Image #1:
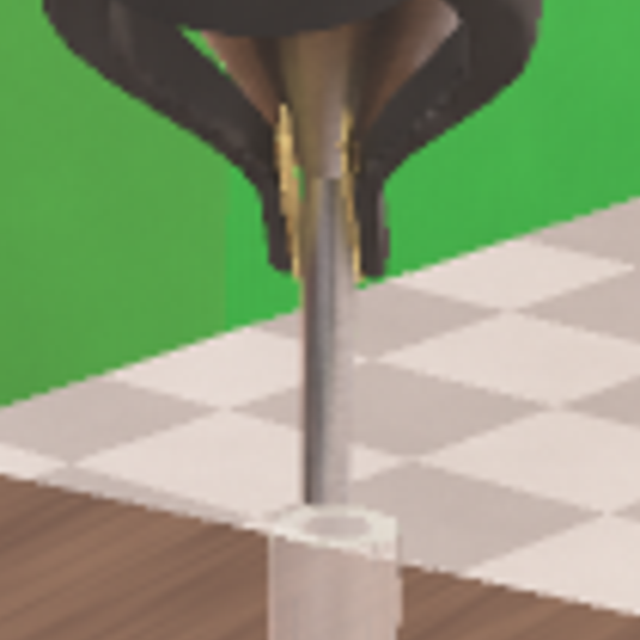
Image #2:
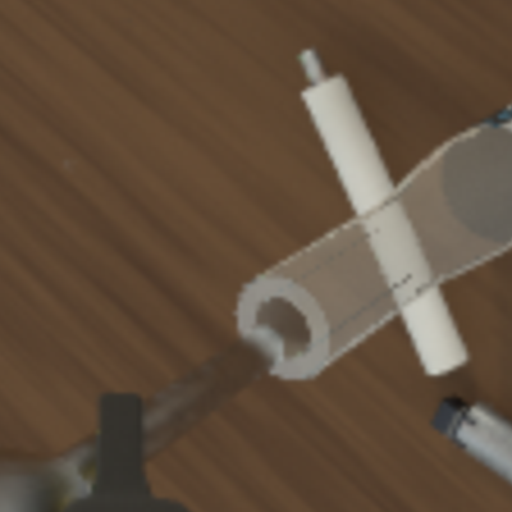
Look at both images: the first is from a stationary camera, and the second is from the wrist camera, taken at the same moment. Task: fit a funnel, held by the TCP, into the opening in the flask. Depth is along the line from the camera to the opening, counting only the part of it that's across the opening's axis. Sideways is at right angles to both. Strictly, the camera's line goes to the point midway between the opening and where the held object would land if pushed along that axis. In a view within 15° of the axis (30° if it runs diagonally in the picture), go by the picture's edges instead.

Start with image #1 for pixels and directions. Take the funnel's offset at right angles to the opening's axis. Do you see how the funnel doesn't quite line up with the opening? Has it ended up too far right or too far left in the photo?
It's ended up too far left.

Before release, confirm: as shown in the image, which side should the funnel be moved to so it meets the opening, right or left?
Right
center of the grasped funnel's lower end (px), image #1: x=326, y=500
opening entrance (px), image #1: x=336, y=526
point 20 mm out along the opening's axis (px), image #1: x=340, y=380
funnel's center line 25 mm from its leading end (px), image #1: x=328, y=317
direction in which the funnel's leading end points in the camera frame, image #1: [0.01, 0.95, 0.32]
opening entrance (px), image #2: x=282, y=328
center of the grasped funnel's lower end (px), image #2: x=266, y=345
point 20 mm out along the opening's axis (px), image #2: x=200, y=382
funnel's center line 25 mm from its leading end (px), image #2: x=163, y=418
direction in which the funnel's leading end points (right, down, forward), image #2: [0.64, -0.33, 0.70]
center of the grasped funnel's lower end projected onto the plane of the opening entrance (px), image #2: x=279, y=336
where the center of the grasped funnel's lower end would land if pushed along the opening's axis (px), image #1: x=325, y=525
